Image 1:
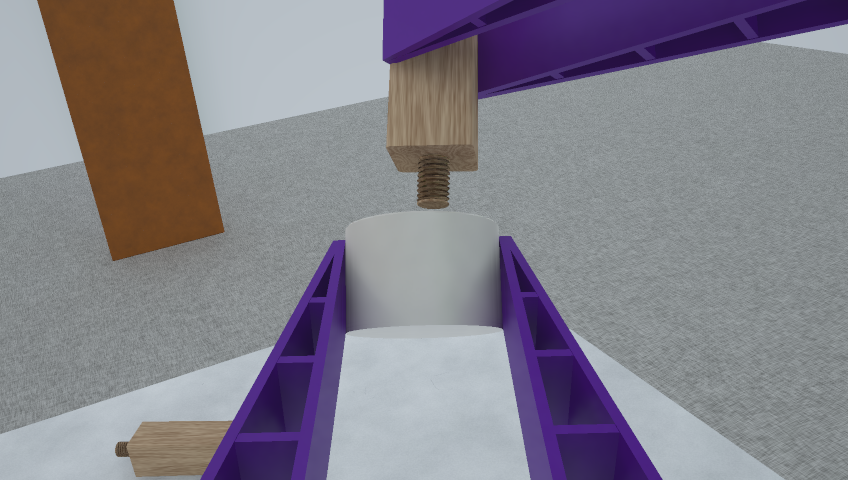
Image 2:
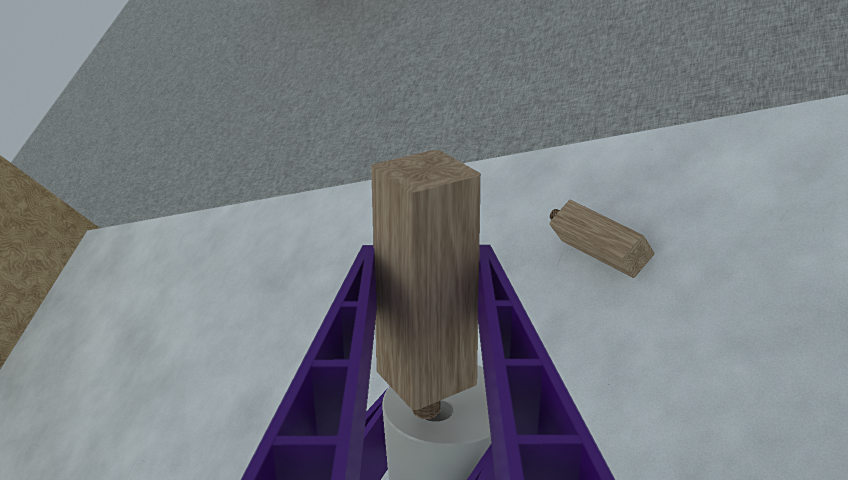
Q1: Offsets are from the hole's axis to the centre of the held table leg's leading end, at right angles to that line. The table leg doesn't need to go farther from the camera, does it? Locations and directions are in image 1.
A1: Yes, it does.

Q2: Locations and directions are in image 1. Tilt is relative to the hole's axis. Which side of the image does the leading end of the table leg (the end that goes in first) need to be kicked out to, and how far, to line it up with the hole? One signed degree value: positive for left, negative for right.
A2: -3°

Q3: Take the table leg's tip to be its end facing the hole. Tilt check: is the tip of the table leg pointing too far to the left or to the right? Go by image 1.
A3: left

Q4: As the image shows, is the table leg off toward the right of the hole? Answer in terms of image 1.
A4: Yes
